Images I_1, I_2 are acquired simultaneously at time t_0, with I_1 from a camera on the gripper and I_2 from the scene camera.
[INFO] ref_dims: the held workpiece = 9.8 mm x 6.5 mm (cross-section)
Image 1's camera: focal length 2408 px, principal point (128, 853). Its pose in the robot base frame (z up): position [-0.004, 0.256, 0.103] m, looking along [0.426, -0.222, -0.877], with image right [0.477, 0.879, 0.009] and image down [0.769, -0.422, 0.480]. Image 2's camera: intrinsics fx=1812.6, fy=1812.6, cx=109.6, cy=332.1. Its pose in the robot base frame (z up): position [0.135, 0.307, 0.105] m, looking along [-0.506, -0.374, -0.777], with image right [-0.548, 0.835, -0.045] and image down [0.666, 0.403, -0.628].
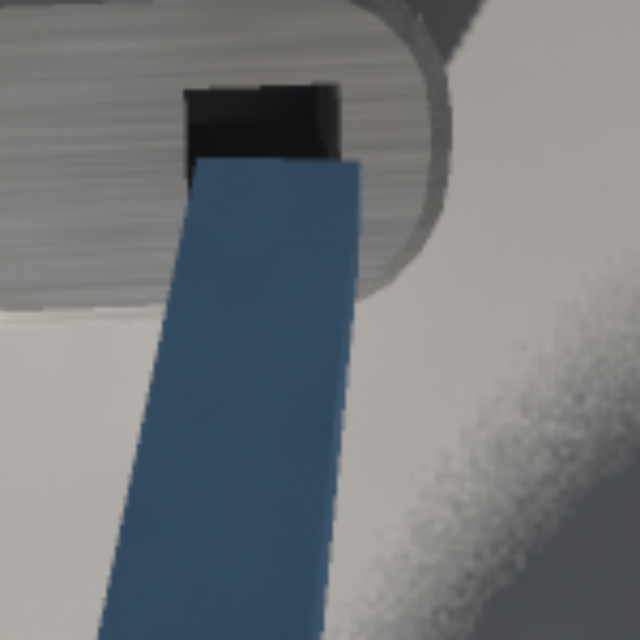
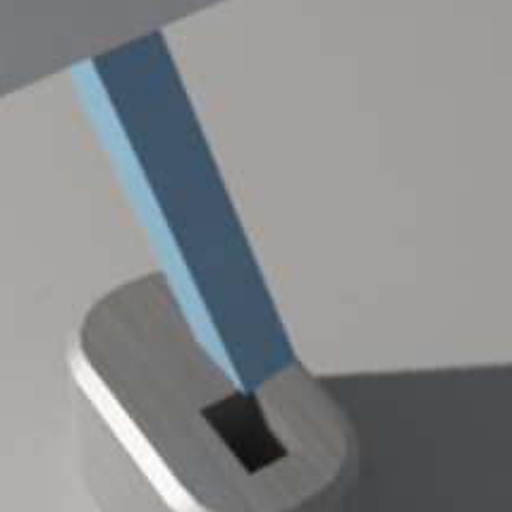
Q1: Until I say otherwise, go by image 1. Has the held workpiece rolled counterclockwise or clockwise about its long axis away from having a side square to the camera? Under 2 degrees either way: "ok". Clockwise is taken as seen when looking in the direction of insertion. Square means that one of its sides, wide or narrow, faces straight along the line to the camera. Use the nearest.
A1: Counterclockwise

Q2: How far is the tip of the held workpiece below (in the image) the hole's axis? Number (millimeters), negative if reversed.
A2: 1

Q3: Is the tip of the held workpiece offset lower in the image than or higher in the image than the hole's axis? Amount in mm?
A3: 1 mm lower

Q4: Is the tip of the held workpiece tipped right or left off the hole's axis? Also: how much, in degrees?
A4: 7 degrees right

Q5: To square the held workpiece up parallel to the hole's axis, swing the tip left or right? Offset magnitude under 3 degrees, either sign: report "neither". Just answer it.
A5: Left

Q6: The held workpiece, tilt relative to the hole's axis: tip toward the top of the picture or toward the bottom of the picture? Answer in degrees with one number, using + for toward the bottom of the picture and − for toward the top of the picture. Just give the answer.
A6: -14

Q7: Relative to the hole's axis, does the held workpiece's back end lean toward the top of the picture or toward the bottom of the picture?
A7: Down
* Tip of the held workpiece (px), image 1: (278, 208)
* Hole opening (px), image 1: (263, 141)
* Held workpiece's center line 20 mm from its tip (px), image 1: (252, 383)
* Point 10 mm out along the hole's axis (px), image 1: (273, 176)
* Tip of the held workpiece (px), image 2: (246, 349)
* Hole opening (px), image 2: (250, 428)
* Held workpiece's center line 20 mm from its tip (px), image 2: (191, 227)
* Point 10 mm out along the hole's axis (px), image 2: (252, 373)
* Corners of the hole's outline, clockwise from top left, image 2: (198, 410), (251, 383), (303, 447), (249, 475)
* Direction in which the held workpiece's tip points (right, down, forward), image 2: [0.32, 0.59, 0.74]
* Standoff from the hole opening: 15 mm
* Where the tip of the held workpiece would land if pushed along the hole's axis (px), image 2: (244, 432)
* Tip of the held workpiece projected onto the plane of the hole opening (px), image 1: (264, 154)
